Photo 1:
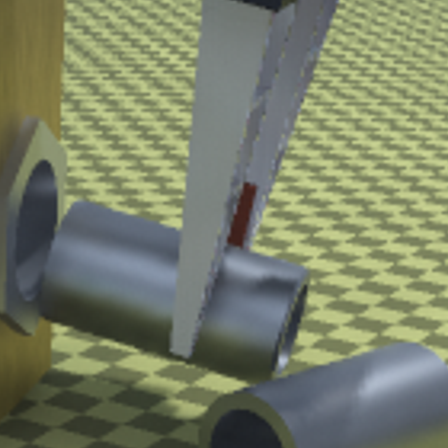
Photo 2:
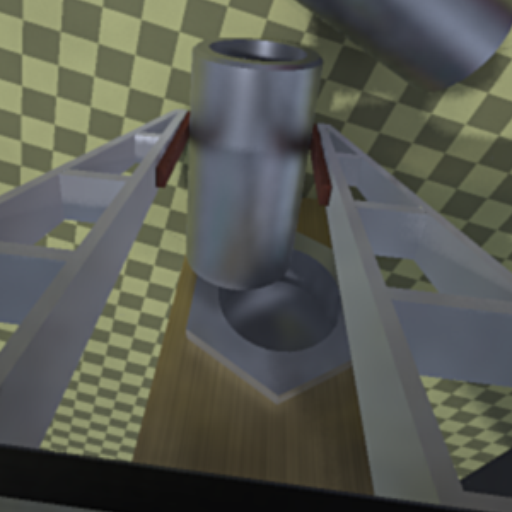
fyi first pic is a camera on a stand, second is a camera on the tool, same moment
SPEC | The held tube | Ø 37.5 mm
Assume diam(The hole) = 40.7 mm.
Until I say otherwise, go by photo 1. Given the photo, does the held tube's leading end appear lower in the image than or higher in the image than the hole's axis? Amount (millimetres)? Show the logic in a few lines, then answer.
Tip at (63, 260), hole at (37, 230)
Gap along the axis ≈ 4.1 mm
Pushed straight in, it lands at (50, 258)
Its miss has a component of 26.6 px toward the bottom of the picture
Scale that way ≈ 3.43 px/mm
Offset = 26.6 / 3.43 = 7.8 mm
=> Lower, 7.8 mm
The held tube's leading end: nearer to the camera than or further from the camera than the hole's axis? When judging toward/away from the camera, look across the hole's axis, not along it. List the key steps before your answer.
Photo 1: tip at (63, 260), hole at (37, 230)
Photo 2: tip at (238, 250), hole at (279, 292)
Let g be the gap along the axis, d the offset away from photo 1's camera, and s the offset downward in photo 1
s ≈ 7.8 mm
In photo 1 it looks 8.9 mm out along the axis: 0.96 g + 0.28 d = 8.9
In photo 2 it looks -16.0 mm across the axis (right is positive): -0.98 d + 0.2 s = -16.0
Solving: g = 4.0 mm, d = 17.9 mm
=> Further
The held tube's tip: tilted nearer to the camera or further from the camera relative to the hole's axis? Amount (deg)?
Nearer, 1 degree
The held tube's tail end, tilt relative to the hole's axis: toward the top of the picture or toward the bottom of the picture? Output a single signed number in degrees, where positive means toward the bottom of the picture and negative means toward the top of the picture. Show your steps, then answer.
Tip at (63, 260)
50 mm back along its center line: (222, 308)
If it were straight, that would be at (227, 282)
The difference has a component of 26.8 px toward the bottom of the picture
At about 3.42 px/mm, that's 26.8 / 3.42 = 7.8 mm
Its tail end leans asin(7.8 / 50) = 9° that way, so its tip points toward the top of the picture
=> 9
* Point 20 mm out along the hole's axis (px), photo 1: (103, 238)
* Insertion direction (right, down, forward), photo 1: [-0.97, -0.15, 0.17]
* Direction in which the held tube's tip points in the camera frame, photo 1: [-0.94, -0.30, 0.14]
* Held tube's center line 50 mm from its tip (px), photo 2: (251, 120)
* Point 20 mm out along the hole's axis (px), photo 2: (284, 250)
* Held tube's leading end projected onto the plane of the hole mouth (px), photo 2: (238, 258)
